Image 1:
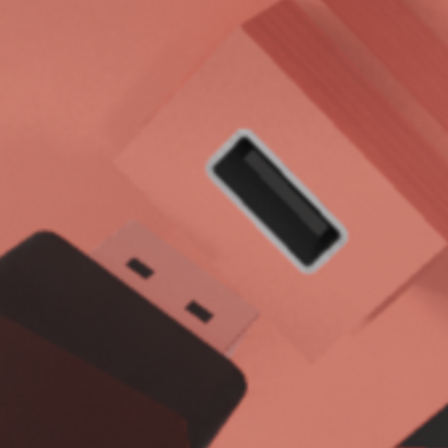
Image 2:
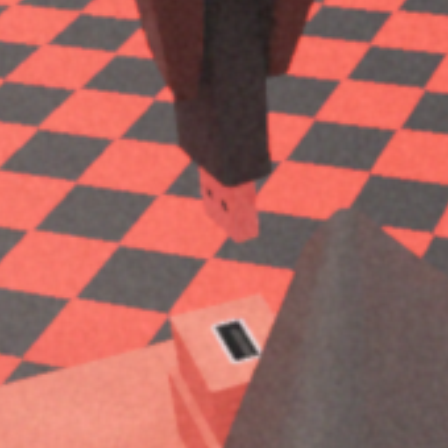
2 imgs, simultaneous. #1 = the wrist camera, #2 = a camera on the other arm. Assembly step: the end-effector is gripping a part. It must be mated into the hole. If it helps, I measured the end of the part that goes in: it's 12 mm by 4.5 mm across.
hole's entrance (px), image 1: (276, 202)
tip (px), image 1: (184, 285)
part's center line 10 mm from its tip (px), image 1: (131, 334)
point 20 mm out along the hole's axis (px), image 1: (191, 282)
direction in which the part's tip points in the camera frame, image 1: [0.27, -0.38, 0.89]
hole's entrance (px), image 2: (236, 340)
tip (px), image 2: (231, 225)
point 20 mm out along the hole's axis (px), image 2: (224, 247)
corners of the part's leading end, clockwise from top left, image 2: (203, 214), (225, 207), (259, 236), (237, 243)
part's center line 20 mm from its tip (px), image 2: (220, 117)
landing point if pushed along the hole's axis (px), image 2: (245, 337)
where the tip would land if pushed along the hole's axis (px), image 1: (287, 188)
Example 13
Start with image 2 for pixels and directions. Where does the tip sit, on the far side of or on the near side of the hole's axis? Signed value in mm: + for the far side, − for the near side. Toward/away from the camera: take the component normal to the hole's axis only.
+0.6
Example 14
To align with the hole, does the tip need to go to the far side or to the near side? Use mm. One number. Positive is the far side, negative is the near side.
-0.6
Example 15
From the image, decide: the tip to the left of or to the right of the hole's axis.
right
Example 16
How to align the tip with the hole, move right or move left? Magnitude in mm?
1.6 mm left
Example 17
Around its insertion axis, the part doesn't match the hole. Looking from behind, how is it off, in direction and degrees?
Counter-clockwise by 11°
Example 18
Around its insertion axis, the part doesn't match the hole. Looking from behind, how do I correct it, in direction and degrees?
Clockwise by 11°
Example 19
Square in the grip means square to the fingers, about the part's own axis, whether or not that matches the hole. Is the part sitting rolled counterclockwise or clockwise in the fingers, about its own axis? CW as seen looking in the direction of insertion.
counterclockwise
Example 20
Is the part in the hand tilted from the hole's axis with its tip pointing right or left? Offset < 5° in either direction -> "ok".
ok
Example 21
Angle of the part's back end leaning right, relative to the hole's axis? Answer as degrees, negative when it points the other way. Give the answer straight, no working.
+1
